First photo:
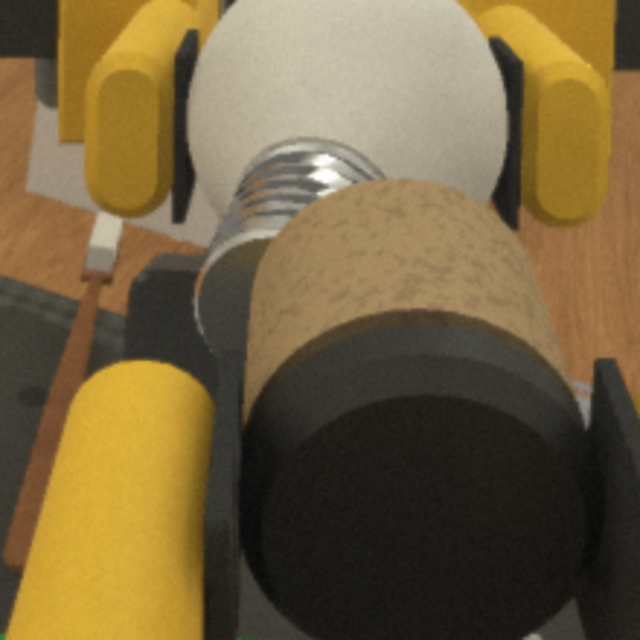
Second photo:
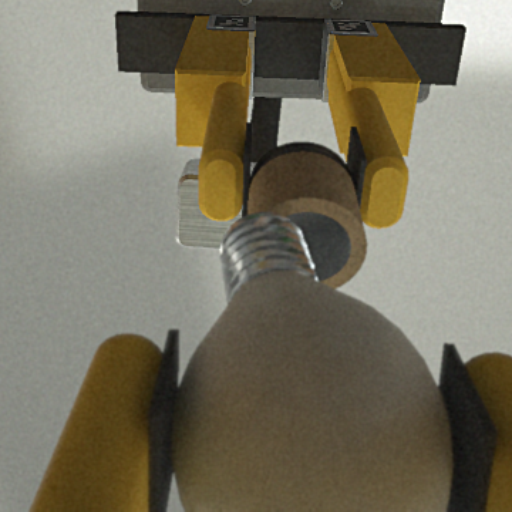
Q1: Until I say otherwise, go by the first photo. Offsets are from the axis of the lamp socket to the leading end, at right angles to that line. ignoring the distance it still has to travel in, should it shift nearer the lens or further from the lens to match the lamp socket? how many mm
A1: nearer the lens, 1.7 mm
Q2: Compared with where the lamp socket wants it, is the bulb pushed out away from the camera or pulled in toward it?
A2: Pushed out
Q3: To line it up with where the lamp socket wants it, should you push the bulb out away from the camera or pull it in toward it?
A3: Pull in
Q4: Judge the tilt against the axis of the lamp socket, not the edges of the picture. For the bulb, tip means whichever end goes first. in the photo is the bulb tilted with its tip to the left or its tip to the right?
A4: left
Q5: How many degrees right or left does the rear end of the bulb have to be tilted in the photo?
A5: 10° left.
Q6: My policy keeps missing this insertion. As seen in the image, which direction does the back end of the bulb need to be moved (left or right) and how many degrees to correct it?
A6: Left, 10 degrees
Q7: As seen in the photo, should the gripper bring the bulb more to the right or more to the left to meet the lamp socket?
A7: It should bring it more to the right.
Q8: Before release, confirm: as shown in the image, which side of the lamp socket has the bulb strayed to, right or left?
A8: Left
